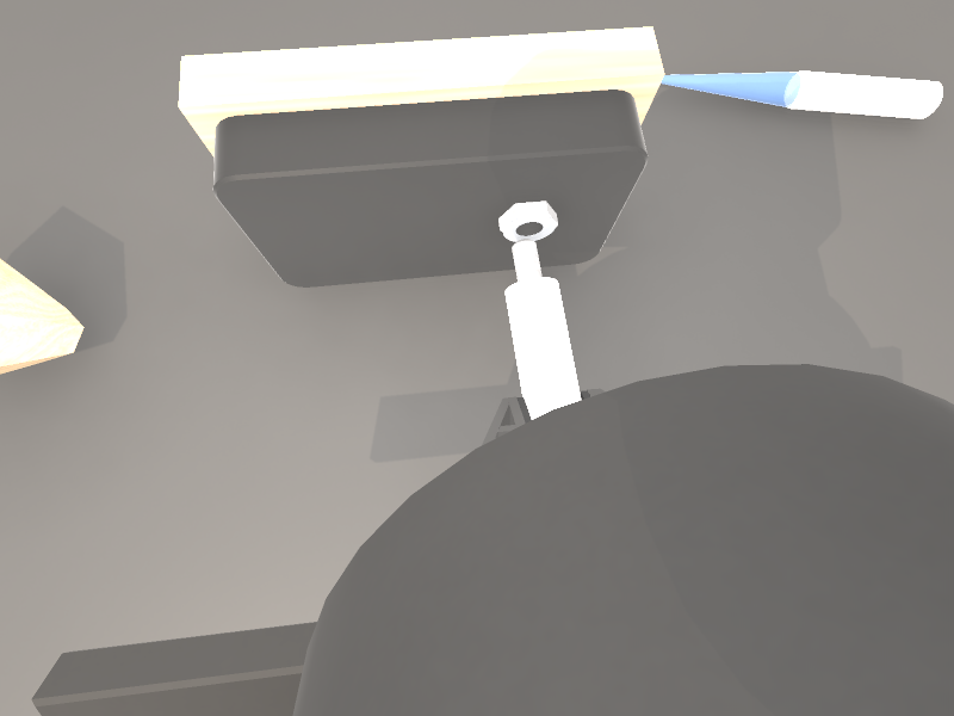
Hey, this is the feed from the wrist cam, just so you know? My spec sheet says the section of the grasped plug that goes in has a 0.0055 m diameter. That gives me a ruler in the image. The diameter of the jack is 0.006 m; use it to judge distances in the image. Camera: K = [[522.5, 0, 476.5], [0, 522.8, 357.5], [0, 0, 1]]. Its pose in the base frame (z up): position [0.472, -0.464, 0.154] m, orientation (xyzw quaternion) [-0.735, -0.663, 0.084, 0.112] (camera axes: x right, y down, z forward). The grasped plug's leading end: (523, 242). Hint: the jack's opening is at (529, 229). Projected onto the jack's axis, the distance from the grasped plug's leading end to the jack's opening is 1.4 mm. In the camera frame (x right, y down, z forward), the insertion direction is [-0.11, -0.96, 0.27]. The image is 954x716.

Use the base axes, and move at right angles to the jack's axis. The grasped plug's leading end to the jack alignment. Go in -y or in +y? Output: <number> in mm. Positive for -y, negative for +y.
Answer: -1.2
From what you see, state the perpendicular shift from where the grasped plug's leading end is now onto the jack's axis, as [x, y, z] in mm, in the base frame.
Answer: [0.0, 1.2, 3.4]
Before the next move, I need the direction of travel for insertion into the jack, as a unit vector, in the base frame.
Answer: [-1.00, 0.00, 0.00]
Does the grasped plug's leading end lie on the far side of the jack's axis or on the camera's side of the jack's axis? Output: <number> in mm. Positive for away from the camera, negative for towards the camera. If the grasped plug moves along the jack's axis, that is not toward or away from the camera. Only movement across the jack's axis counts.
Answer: 3.1
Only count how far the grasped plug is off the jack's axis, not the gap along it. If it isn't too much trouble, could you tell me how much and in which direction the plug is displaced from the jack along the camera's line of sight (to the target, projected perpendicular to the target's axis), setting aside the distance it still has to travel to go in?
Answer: 3.1 mm away from the camera
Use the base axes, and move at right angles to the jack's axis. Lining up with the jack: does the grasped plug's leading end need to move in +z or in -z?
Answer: +z
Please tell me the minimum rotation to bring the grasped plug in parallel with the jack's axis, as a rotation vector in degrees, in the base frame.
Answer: [0, -2, -2]
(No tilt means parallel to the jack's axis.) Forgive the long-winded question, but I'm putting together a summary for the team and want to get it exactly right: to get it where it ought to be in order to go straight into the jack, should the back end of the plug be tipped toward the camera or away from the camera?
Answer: Toward
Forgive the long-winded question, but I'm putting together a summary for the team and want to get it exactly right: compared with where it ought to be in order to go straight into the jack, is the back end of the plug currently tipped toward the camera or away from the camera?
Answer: Away
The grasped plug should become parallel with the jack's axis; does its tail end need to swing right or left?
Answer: left
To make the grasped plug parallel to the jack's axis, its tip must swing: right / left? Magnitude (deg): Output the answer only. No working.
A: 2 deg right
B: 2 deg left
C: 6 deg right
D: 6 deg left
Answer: A
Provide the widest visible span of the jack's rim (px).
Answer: 28
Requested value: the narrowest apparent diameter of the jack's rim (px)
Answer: 13
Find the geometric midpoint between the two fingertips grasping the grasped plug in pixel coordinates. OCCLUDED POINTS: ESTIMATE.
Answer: (551, 404)
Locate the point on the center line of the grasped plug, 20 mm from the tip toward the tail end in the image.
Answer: (538, 326)
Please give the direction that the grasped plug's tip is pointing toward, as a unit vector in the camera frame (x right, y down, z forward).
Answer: [-0.15, -0.96, 0.23]
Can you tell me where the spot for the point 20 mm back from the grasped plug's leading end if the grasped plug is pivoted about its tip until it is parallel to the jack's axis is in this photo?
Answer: (535, 326)
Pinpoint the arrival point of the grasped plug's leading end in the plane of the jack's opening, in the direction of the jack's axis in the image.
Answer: (522, 237)
